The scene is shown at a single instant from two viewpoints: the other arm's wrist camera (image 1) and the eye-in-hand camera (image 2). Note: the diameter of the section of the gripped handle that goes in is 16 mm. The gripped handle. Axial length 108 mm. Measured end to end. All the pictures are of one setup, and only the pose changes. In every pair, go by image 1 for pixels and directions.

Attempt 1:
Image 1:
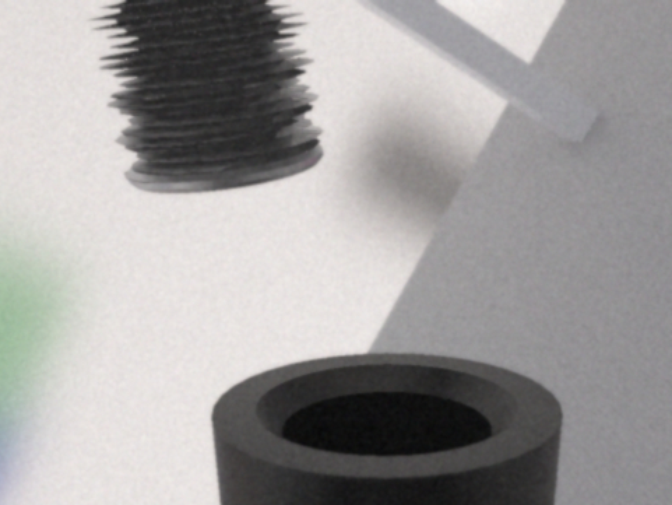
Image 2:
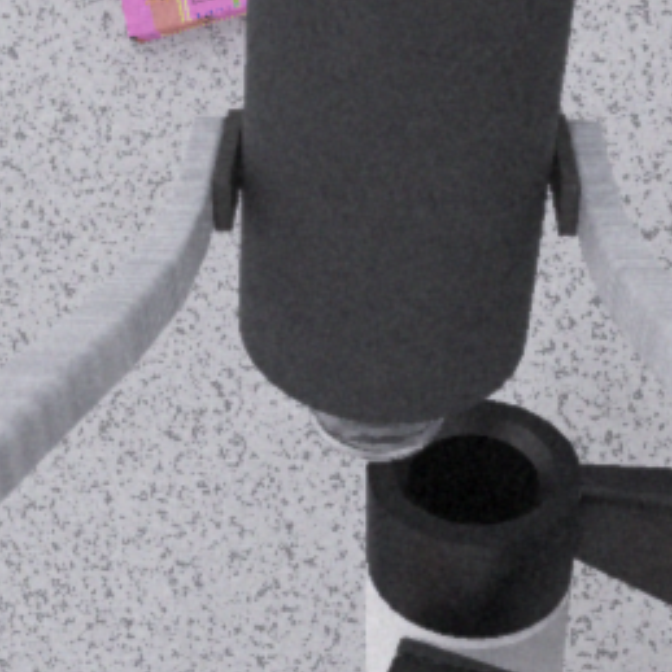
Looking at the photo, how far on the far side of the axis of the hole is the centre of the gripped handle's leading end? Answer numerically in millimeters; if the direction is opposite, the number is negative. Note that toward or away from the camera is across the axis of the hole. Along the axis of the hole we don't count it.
10

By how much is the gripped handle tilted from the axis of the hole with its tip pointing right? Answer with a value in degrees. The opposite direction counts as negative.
5.7
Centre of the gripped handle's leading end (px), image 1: [227, 171]
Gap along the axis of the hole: 16 mm

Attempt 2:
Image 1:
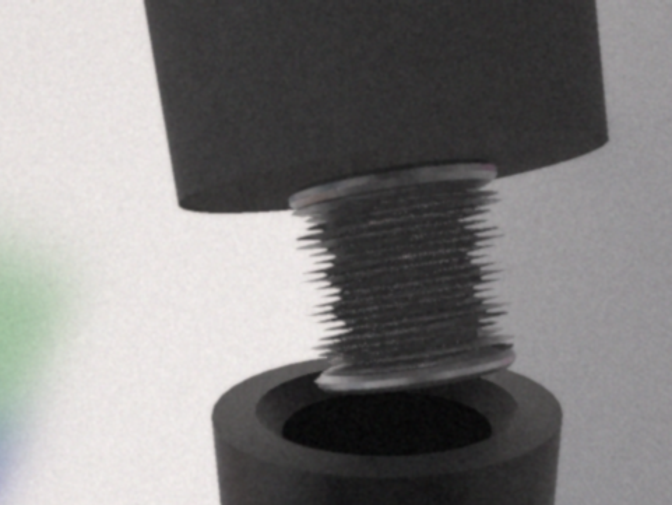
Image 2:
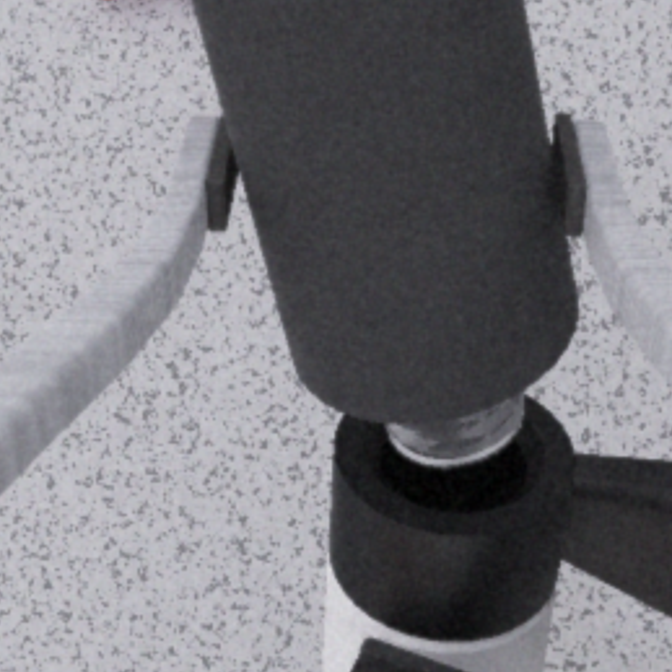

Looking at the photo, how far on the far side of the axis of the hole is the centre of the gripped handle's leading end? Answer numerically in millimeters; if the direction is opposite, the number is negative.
1

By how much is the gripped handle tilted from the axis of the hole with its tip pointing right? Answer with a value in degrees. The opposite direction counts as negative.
8.0
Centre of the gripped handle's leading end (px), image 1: [417, 376]
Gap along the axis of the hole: 2 mm
